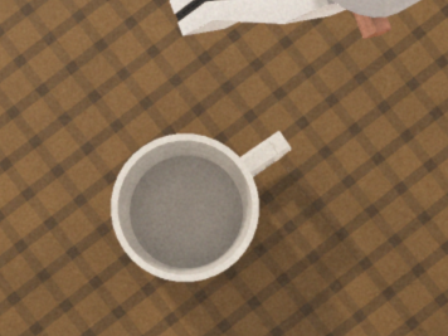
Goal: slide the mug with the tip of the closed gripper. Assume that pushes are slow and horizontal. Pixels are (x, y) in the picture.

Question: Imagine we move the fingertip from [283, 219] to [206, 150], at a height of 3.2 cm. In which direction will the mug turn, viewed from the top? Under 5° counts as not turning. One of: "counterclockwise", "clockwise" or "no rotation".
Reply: counterclockwise
